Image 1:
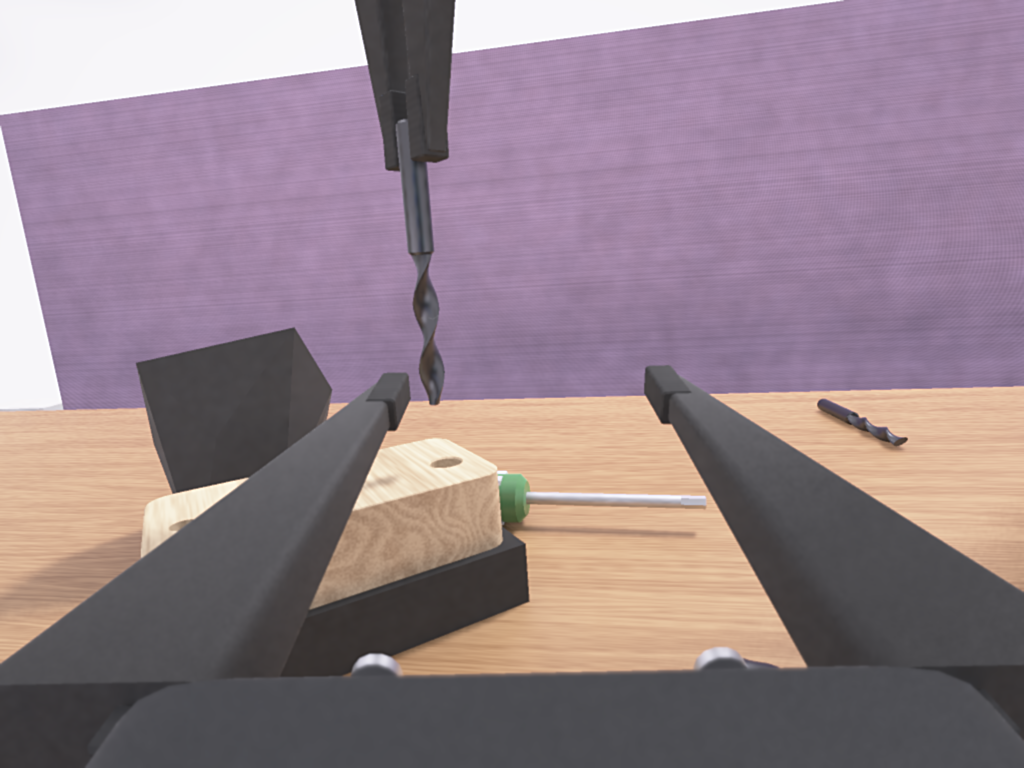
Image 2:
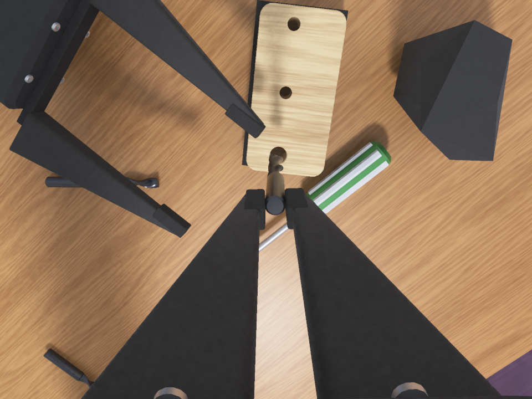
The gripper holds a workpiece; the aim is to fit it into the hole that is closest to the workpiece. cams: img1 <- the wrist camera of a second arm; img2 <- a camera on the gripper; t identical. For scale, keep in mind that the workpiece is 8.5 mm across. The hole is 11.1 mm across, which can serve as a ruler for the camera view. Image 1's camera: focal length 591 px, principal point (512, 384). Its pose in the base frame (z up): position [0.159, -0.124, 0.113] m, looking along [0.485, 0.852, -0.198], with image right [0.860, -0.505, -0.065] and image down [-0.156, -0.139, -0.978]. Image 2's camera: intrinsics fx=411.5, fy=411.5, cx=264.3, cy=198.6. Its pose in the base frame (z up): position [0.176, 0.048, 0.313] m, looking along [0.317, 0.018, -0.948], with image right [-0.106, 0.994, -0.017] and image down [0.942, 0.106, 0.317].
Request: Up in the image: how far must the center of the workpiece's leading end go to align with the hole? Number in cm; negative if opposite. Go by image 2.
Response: -0.30
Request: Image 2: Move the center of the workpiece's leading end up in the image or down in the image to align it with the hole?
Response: Down
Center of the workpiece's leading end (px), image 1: (434, 402)
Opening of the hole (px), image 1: (445, 462)
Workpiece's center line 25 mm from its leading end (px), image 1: (427, 328)
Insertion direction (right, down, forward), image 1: [0.07, 0.98, 0.20]
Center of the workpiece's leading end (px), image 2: (275, 158)
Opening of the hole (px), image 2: (278, 155)
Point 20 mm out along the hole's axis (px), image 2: (278, 162)
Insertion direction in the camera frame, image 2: [0.02, -0.32, 0.95]
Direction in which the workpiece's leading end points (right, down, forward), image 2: [0.03, -0.32, 0.95]
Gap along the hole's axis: 2.21 cm
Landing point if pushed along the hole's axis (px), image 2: (275, 150)
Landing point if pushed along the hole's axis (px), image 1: (440, 465)
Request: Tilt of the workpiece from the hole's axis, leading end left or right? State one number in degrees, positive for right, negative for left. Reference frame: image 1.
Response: 0
